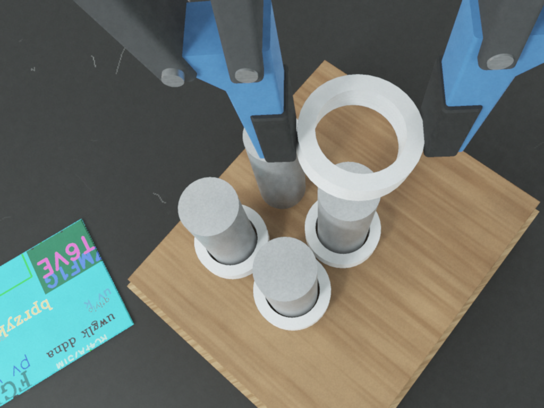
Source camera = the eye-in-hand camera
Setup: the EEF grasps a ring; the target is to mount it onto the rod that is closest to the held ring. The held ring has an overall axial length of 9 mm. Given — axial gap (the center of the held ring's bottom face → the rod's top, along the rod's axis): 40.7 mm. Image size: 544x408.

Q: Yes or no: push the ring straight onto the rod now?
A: No. Swing the ring's top 6° left, pivoting on its bottom. Then guide it straight on.
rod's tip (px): (349, 190)
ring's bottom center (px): (355, 143)
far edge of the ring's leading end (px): (364, 91)
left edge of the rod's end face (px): (318, 185)
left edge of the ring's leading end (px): (296, 132)
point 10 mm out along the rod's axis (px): (350, 181)
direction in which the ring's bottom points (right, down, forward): [-0.01, 0.29, 0.96]
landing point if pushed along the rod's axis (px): (347, 189)
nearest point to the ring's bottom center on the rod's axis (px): (357, 145)
